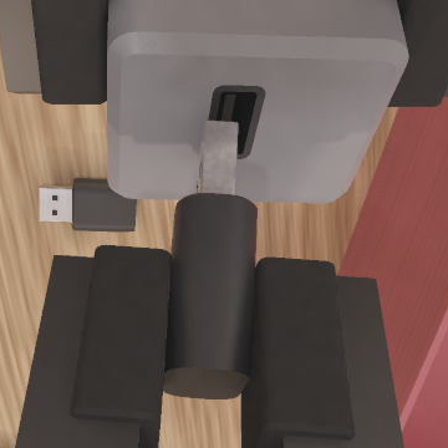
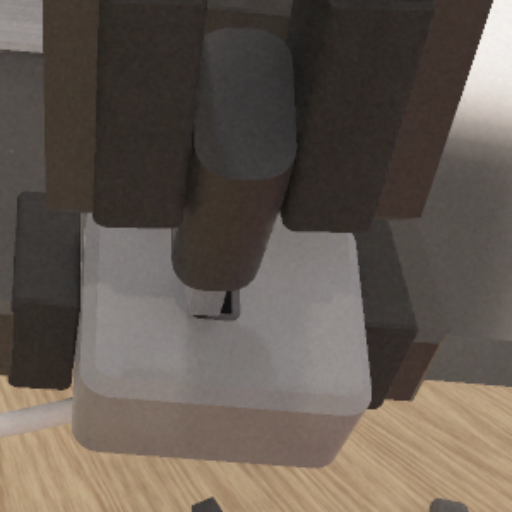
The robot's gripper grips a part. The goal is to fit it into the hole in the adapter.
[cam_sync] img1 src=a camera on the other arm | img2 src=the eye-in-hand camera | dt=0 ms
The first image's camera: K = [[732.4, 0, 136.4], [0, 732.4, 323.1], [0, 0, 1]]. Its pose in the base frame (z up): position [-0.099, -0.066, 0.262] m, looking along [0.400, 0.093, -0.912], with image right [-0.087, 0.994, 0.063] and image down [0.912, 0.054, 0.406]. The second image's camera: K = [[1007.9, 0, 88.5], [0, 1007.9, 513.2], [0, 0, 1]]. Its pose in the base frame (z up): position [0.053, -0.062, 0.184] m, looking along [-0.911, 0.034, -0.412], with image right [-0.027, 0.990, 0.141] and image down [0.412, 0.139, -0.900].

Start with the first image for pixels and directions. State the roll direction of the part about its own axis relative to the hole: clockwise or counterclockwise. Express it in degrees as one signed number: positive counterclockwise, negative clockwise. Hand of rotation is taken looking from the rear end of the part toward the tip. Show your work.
Across its tip, its midline runs from (200, 142) to (233, 144)
Matched to the hole, that would run from (201, 142) to (233, 145)
So it's rolled about 2° counterclockwise
=> 2

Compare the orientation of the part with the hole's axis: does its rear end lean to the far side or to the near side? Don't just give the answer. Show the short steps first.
If it were straight, the part would be seen about 49° from end-on
It's seen about 59° from end-on
Its rear end leans 59 - 49 = 10° to the far side, so its tip points to the near side
=> far side

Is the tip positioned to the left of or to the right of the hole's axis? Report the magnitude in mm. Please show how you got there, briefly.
Tip at (217, 143), hole at (232, 124)
Gap along the axis ≈ 2.1 mm
Pushed straight in, it lands at (216, 132)
Its miss has a component of 16.7 px left
Scale that way ≈ 7.25 px/mm
Offset = 16.7 / 7.25 = 2.3 mm
=> left, 2.3 mm

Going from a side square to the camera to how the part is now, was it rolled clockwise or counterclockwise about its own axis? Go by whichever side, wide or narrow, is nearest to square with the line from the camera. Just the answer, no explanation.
clockwise

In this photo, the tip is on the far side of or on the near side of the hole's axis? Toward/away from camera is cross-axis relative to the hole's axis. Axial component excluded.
far side

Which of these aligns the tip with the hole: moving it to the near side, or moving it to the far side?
near side

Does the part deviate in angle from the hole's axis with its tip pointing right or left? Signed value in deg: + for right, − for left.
6

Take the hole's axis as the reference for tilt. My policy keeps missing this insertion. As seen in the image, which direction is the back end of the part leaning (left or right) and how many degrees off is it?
Left, 6 degrees
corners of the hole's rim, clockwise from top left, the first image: (221, 91), (257, 92), (242, 154), (210, 153)
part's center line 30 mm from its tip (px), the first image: (205, 352)
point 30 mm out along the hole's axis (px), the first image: (246, 316)
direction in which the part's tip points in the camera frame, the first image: [0.08, -0.95, 0.29]
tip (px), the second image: (201, 275)
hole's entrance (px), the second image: (213, 276)
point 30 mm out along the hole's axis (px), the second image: (269, 96)
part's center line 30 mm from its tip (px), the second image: (237, 129)
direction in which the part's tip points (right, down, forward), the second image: [-0.02, 0.27, 0.96]
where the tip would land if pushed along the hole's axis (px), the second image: (198, 285)
